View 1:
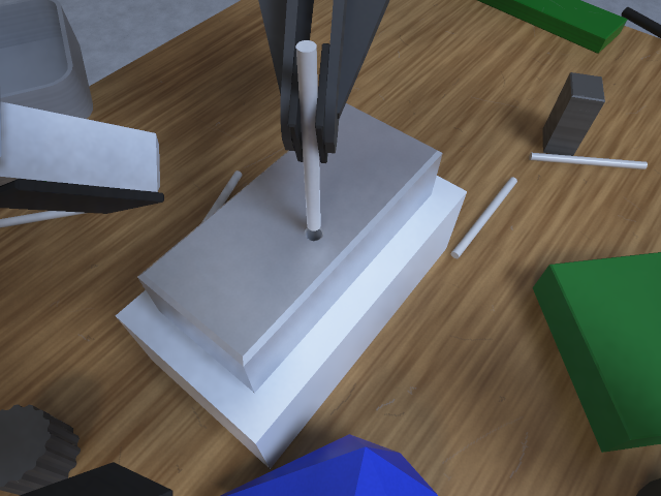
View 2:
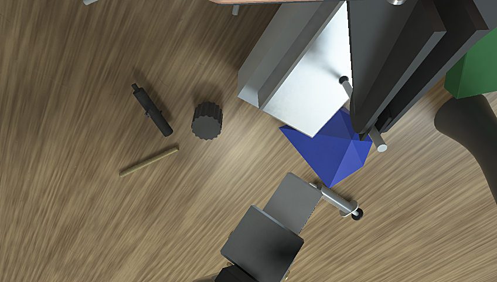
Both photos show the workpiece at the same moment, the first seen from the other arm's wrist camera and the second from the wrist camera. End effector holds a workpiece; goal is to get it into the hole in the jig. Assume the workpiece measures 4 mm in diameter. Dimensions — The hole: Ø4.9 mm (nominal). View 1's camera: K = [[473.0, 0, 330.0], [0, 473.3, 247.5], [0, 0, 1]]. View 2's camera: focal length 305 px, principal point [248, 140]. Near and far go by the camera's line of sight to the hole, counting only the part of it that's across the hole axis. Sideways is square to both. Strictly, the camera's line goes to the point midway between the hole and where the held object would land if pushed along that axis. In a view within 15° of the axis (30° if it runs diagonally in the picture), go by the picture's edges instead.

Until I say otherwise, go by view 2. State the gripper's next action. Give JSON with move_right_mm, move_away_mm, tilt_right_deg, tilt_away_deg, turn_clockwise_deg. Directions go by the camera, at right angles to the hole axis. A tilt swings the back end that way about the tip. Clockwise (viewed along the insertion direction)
{"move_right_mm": 0.0, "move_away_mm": -0.2, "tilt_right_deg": 0, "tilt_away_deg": 0, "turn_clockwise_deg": 0}
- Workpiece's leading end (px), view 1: [313, 225]
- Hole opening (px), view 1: [313, 233]
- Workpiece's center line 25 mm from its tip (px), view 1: [311, 165]
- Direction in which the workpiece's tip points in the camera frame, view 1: [0.00, 0.56, 0.83]
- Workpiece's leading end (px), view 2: [345, 83]
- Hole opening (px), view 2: [343, 80]
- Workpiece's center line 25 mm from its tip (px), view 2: [358, 107]
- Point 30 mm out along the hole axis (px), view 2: [359, 107]
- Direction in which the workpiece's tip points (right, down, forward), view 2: [-0.01, -0.61, 0.79]
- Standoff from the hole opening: 4.1 mm
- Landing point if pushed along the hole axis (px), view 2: [343, 80]
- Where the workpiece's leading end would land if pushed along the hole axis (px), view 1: [314, 233]

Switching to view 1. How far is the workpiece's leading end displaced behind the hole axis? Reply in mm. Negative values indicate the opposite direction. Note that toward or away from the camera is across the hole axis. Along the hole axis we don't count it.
-0.2
